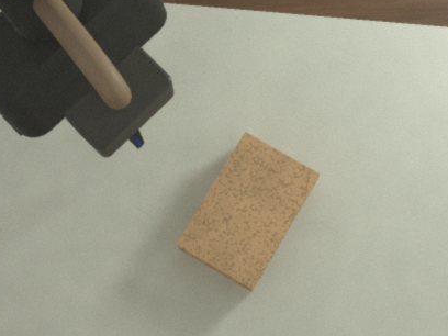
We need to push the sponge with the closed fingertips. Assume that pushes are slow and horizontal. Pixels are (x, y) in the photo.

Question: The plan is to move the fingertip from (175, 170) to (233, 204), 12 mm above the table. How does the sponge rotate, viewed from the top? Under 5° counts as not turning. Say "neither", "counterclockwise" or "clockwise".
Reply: neither
